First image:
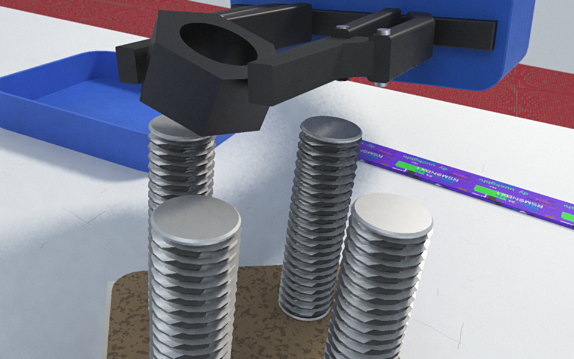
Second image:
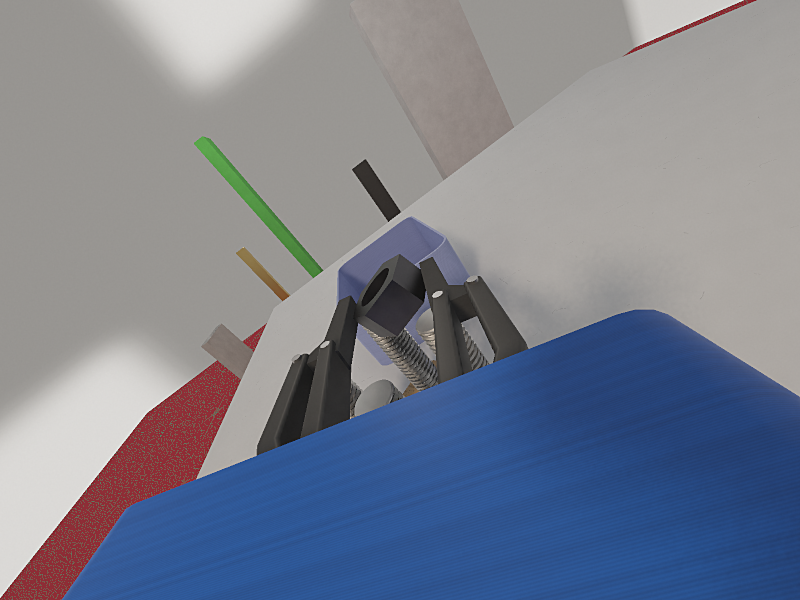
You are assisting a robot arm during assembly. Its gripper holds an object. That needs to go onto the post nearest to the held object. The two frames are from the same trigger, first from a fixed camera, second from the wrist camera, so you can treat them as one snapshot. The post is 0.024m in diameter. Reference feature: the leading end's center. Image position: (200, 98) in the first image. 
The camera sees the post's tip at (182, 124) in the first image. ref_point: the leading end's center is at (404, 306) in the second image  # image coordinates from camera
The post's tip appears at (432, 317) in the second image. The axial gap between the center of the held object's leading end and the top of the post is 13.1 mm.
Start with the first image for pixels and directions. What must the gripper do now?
Swing the object's rear end 14° left and 11° away from the camera, pivoting on its leading end. Move the object 5.7 mm left and 8.8 mm away from the camera. Then slide it straight on.
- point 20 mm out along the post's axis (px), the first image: (184, 68)
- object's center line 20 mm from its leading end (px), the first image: (218, 44)
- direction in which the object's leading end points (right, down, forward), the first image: [-0.36, 0.75, 0.55]
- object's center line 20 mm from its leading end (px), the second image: (375, 287)
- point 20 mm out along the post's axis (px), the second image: (412, 291)
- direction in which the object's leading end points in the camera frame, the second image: [0.78, 0.54, 0.32]
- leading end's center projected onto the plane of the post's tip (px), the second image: (416, 323)
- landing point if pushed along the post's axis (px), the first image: (199, 135)
